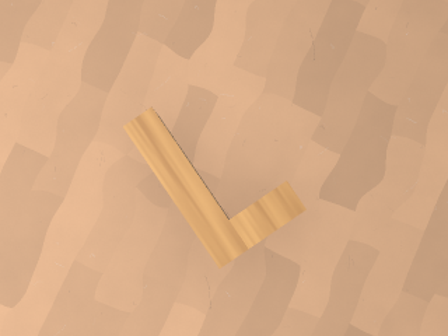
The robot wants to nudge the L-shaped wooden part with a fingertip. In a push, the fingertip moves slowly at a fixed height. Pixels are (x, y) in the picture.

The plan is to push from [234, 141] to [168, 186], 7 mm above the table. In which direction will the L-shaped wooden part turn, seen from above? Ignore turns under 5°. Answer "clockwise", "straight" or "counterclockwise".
counterclockwise
